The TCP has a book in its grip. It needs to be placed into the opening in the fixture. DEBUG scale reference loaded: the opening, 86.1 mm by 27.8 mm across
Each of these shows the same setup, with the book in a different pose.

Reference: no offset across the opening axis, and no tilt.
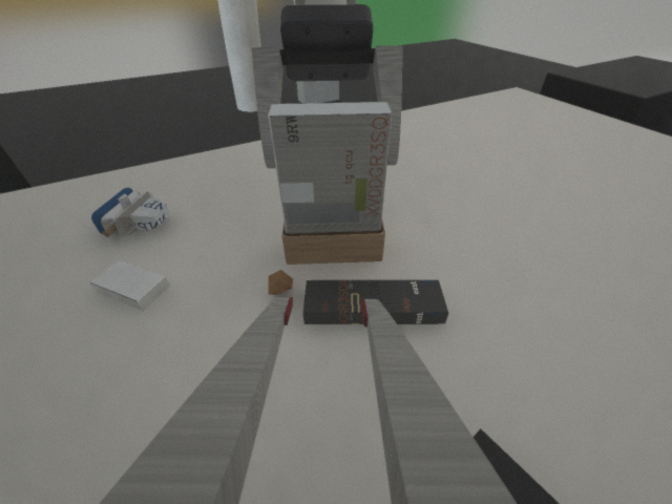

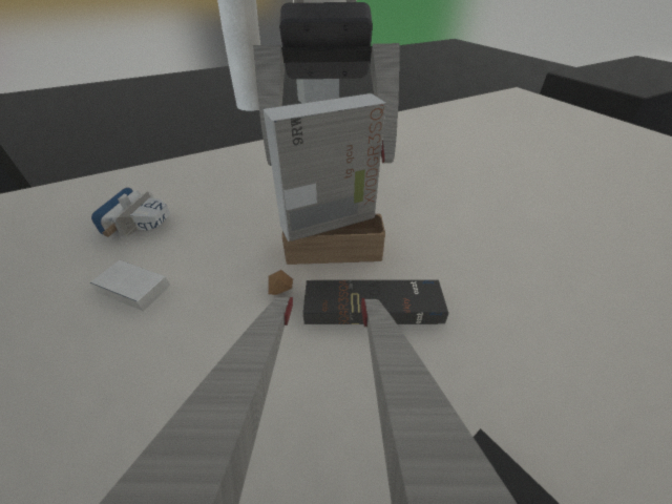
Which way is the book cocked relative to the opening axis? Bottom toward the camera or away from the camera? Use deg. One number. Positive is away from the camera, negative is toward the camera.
1

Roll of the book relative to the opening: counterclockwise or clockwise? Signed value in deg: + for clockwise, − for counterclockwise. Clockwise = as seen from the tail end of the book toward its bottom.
-22

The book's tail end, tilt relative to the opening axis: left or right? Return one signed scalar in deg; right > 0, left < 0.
1
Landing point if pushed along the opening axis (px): [329, 224]

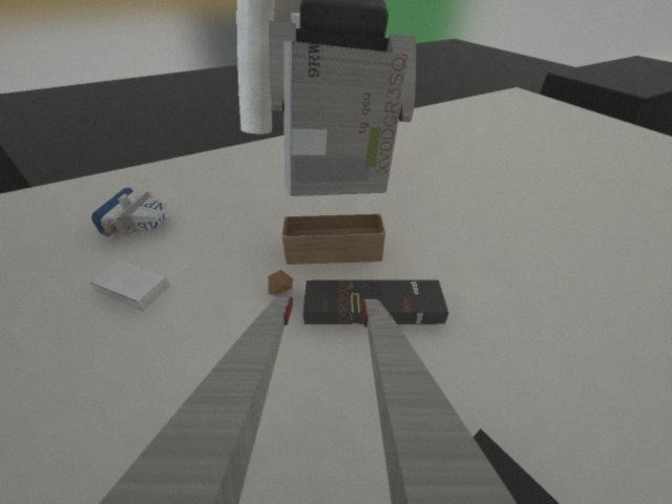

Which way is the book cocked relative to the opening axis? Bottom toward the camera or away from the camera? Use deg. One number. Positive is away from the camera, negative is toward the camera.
-11

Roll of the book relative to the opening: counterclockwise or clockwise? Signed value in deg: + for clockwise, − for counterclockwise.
-15

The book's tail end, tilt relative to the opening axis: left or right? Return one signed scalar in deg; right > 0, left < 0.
5
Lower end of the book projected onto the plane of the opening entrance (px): [337, 223]

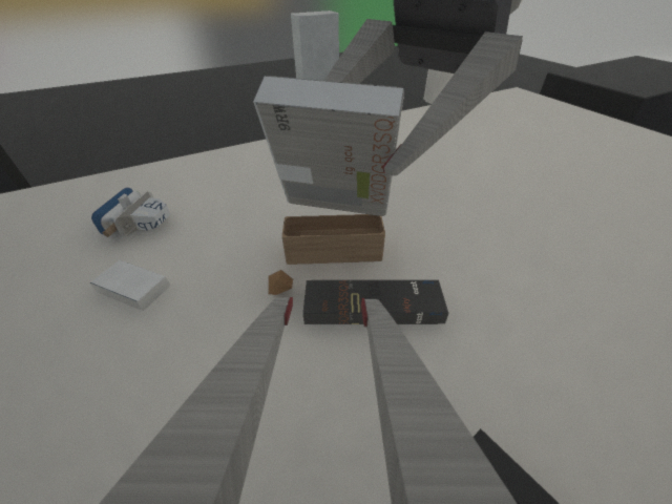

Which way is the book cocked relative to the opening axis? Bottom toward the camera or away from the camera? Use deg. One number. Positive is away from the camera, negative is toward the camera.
22

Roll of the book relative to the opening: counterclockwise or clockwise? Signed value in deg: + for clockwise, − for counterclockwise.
14

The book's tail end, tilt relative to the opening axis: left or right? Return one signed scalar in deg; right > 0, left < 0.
-3
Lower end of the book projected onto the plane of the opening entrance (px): [338, 224]

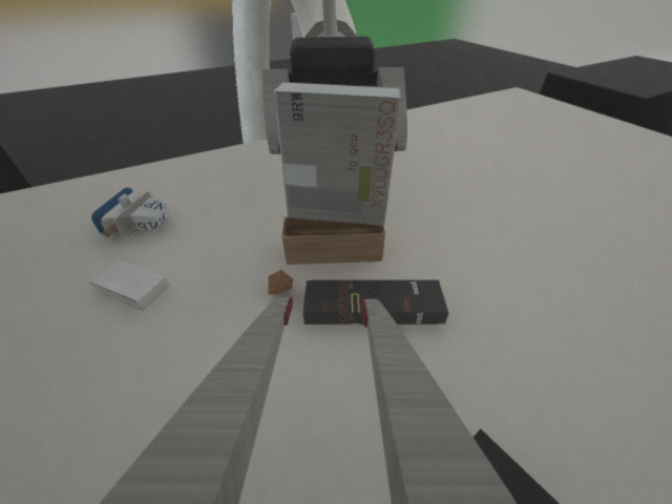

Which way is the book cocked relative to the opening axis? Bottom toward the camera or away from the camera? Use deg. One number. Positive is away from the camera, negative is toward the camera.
-2

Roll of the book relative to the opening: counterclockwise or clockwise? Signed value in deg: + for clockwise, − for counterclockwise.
9

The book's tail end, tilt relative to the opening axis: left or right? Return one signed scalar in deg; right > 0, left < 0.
1
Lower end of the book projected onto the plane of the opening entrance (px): [337, 225]

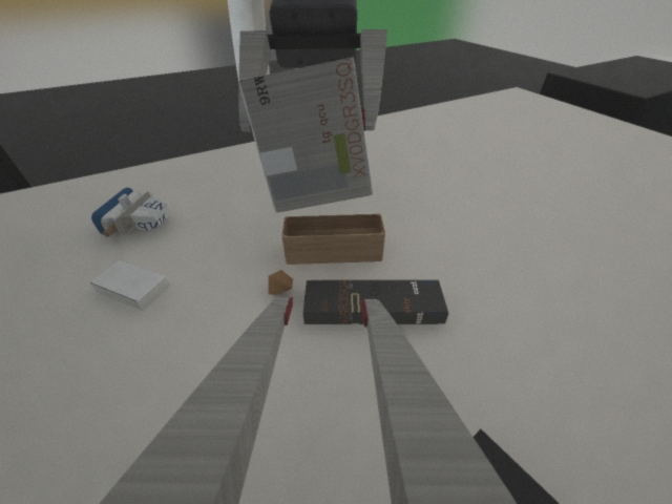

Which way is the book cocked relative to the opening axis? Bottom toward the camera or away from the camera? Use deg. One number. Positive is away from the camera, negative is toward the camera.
-17

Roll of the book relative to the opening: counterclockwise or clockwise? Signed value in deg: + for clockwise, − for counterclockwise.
-1

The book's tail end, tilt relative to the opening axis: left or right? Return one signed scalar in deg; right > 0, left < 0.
-9
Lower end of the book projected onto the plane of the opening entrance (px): [325, 221]

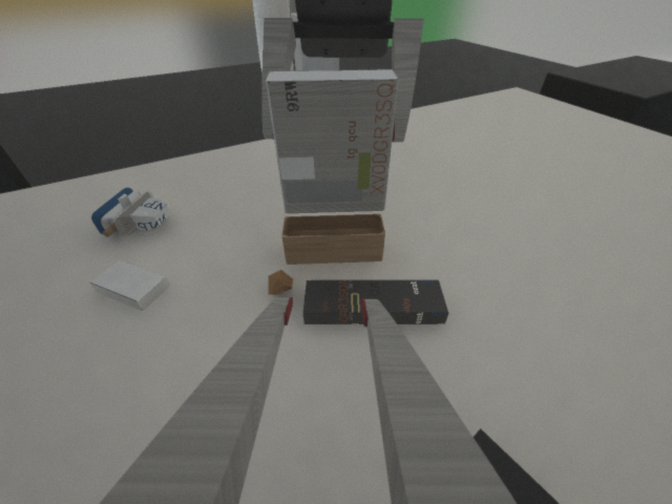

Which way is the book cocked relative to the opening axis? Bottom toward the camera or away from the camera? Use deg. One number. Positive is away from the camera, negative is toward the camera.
0

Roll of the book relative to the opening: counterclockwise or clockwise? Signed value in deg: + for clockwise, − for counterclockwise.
0

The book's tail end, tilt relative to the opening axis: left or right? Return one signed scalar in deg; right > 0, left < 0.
0
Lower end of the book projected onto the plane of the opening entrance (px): [335, 224]

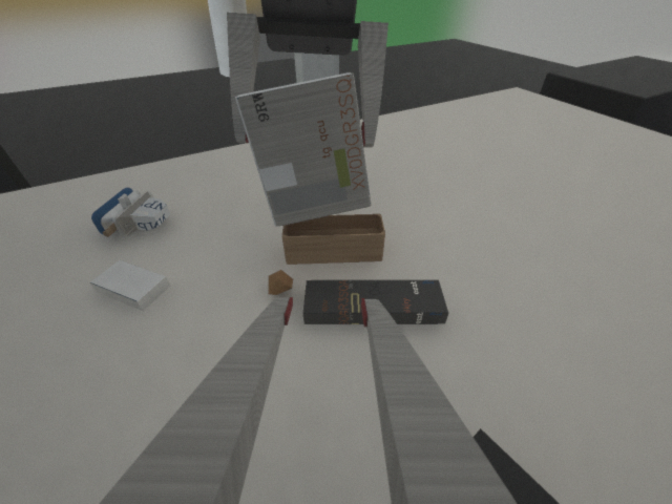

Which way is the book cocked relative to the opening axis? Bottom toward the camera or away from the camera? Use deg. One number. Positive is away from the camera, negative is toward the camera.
-11

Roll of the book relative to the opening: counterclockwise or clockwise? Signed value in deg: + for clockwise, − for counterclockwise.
-6

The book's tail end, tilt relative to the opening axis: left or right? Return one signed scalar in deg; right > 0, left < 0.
-9
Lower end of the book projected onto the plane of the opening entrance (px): [323, 224]
